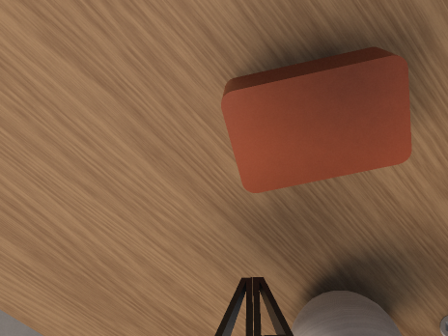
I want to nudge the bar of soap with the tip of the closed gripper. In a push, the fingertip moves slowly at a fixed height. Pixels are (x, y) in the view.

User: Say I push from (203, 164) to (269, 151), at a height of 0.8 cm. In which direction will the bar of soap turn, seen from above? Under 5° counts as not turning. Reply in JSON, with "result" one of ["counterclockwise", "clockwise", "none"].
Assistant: {"result": "counterclockwise"}
